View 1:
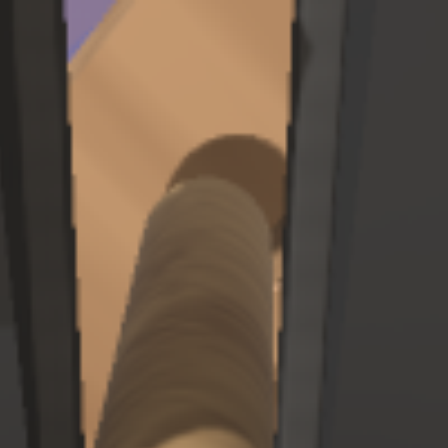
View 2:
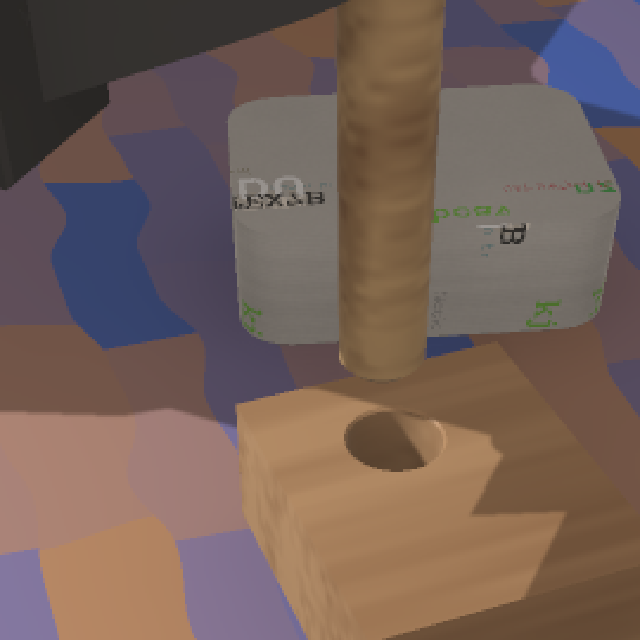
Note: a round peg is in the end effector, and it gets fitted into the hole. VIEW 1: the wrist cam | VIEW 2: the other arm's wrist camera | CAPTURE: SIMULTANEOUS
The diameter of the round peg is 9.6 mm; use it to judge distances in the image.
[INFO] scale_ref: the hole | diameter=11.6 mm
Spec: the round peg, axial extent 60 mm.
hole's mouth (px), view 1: (236, 222)
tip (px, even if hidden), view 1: (206, 247)
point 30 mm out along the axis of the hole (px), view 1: (249, 342)
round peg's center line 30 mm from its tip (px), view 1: (192, 384)
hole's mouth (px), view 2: (395, 438)
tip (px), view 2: (381, 363)
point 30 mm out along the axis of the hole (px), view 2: (408, 201)
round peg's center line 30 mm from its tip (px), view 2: (388, 97)
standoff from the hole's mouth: 12 mm
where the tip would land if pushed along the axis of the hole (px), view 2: (378, 448)
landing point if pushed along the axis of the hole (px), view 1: (204, 206)
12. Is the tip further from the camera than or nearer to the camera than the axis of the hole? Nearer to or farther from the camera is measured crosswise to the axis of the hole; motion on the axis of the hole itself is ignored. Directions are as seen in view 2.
nearer
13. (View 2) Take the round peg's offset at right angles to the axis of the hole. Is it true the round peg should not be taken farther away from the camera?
No
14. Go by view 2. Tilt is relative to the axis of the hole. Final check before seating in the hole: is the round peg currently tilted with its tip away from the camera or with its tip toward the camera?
It is tilted with its tip 2° away from the camera.
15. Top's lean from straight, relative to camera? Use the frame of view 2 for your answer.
2° toward the camera.
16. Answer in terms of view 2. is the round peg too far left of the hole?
yes
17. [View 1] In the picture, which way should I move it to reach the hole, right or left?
right
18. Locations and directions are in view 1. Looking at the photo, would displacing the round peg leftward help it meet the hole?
No
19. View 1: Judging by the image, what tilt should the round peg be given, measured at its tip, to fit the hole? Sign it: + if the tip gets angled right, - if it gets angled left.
-2°
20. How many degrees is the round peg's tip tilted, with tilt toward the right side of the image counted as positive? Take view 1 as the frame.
2°
